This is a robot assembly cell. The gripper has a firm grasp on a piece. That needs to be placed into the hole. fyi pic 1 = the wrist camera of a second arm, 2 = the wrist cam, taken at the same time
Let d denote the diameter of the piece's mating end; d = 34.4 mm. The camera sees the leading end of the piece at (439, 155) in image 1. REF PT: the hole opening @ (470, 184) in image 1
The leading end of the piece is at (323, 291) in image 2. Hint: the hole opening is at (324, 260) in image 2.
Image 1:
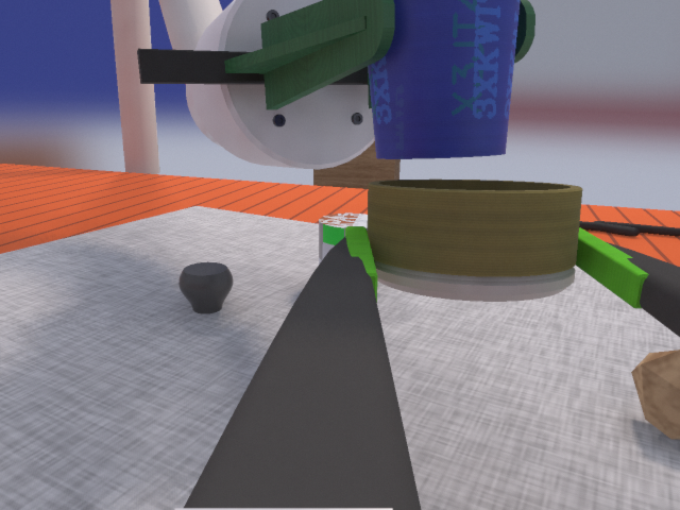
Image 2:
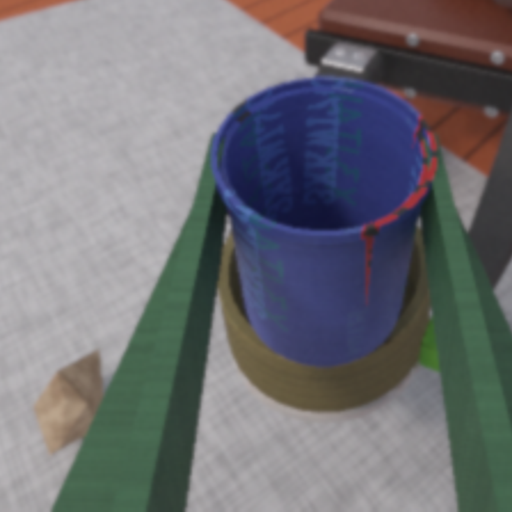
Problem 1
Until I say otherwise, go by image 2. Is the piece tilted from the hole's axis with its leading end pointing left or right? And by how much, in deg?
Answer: Left, 3°
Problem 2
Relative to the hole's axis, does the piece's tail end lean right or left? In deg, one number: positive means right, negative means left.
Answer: 3
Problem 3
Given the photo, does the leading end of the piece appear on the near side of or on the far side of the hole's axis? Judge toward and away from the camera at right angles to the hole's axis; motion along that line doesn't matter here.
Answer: Near side
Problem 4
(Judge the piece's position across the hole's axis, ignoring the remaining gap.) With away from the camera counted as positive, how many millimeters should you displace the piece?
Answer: 13.6 mm
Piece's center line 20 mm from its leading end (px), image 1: (439, 79)
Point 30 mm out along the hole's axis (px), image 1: (477, 59)
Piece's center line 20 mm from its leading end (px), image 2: (323, 227)
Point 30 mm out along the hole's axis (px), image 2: (317, 169)
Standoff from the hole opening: 0.69 cm
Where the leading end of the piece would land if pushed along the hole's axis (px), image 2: (325, 311)
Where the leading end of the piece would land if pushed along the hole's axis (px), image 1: (438, 181)
